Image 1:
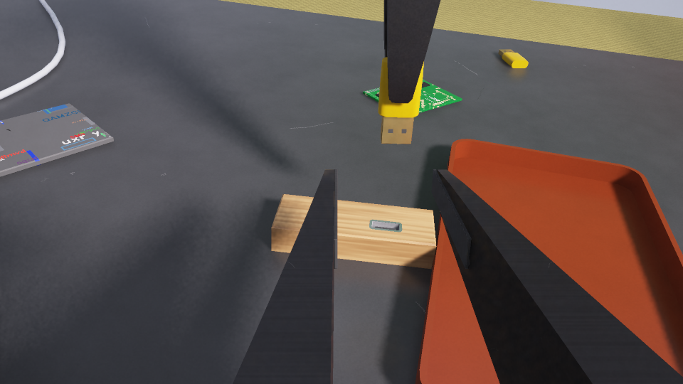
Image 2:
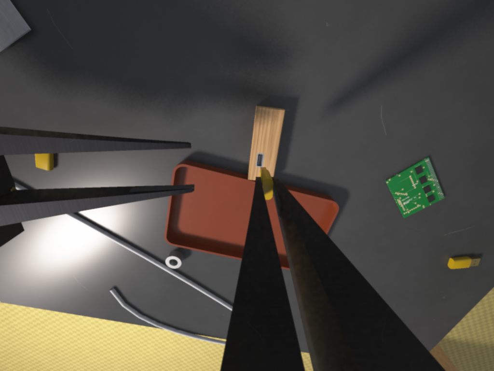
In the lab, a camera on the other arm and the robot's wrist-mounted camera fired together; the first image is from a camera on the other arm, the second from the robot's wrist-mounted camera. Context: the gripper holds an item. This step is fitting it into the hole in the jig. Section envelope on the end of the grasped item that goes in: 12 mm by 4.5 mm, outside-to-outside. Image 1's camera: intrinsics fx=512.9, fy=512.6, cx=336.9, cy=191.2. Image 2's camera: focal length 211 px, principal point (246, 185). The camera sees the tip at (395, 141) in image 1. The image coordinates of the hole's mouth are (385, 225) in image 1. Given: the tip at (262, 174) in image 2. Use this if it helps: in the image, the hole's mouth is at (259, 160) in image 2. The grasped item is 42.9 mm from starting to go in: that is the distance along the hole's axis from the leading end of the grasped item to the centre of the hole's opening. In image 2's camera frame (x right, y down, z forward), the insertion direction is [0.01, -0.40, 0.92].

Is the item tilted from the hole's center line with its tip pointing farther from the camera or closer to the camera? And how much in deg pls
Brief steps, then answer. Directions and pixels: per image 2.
If it were straight, the item would be seen about 21° from end-on
It's seen about 19° from end-on
Its rear end leans 21 - 19 = 2° closer to the camera, so its tip points farther from the camera
Answer: Farther, 2 deg
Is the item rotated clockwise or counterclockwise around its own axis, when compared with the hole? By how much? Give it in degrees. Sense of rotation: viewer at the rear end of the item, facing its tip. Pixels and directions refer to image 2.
Counterclockwise, 6 deg
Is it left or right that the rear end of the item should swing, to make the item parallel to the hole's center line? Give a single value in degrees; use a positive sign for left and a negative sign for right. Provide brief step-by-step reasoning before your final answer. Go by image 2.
Tip at (262, 174)
30 mm back along its center line: (267, 187)
If it were straight, that would be at (265, 189)
The difference has a component of 1.6 px right
At about 1.47 px/mm, that's 1.6 / 1.47 = 1.1 mm
Its rear end leans asin(1.1 / 30) = 2° that way, so its tip points left
Answer: +2
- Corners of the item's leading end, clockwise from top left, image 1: (380, 138), (409, 139), (411, 144), (381, 143)
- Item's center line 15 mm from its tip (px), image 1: (398, 106)
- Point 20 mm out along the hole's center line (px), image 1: (391, 188)
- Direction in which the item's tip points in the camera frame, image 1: [-0.02, 0.84, 0.54]
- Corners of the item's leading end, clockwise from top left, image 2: (260, 167), (265, 167), (265, 181), (259, 181)
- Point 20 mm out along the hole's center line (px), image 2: (261, 166)
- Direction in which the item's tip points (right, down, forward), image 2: [-0.02, -0.36, 0.93]
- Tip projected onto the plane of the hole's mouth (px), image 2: (260, 159)
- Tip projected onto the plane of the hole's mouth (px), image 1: (383, 225)
